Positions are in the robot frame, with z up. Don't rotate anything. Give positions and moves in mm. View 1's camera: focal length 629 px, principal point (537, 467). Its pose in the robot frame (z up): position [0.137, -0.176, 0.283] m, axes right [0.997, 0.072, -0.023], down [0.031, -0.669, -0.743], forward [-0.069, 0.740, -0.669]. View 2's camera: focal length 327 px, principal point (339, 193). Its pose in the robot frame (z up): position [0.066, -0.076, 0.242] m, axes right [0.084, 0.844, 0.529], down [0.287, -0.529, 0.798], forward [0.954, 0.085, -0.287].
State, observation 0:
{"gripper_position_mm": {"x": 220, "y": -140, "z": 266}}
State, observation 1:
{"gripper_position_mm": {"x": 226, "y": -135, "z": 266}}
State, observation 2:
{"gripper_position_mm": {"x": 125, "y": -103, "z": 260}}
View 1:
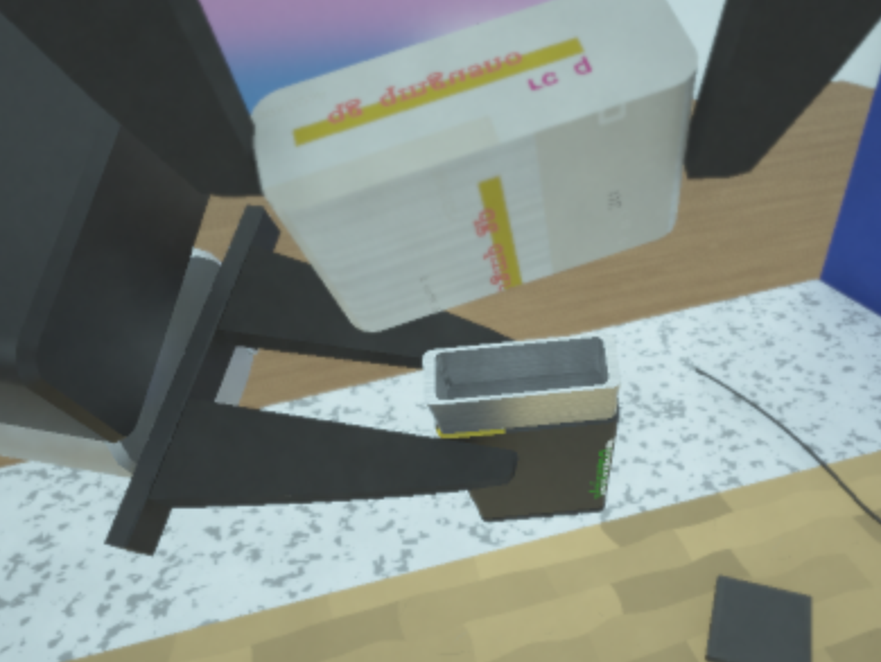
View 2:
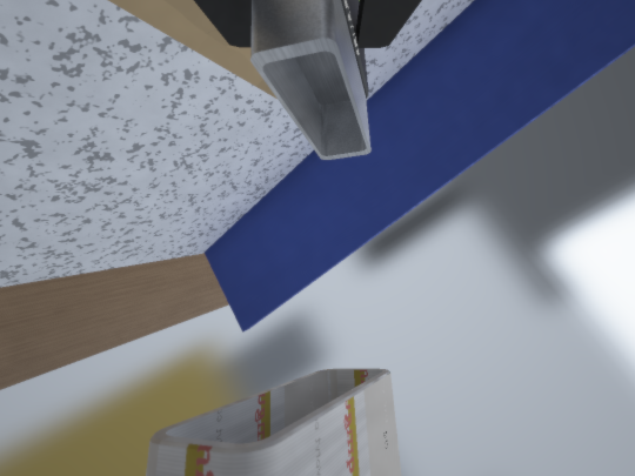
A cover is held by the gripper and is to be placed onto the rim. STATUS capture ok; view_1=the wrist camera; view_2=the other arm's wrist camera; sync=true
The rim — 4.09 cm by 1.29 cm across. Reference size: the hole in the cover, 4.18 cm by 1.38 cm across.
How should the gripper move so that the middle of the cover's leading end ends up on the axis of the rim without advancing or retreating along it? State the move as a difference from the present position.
{"x": -2, "y": 6, "z": 3}

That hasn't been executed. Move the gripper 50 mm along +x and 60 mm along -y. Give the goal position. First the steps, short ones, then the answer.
Now at {"x": 125, "y": -103, "z": 260}
Move by {"x": 50, "y": -60, "z": 0}
x: 125 + 50 = 175
y: -103 - 60 = -163
z: 260 + 0 = 260
=> {"x": 175, "y": -163, "z": 260}
